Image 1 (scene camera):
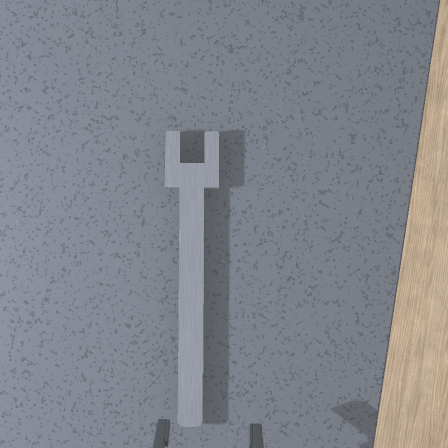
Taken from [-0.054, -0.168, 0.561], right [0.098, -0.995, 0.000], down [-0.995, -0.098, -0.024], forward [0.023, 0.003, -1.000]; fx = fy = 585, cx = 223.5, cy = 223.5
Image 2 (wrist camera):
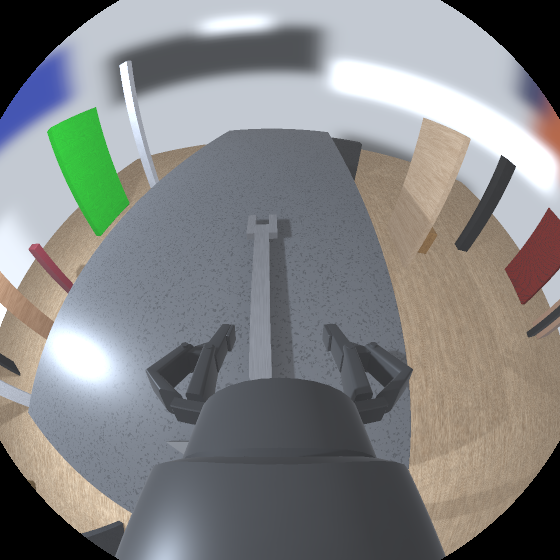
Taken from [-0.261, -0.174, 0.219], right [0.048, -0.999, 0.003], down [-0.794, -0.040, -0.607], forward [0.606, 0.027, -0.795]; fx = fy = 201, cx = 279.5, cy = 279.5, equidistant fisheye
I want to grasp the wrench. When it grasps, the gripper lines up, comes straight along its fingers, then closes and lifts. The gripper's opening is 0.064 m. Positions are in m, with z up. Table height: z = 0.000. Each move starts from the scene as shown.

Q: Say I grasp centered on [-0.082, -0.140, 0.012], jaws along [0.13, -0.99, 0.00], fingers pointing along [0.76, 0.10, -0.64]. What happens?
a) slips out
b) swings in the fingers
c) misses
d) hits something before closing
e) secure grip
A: e

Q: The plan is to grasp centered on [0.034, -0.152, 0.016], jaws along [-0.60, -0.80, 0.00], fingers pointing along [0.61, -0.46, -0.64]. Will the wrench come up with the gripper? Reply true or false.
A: false

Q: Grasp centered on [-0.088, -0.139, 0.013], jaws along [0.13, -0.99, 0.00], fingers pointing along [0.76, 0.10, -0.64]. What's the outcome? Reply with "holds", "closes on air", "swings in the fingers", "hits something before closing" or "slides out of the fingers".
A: holds
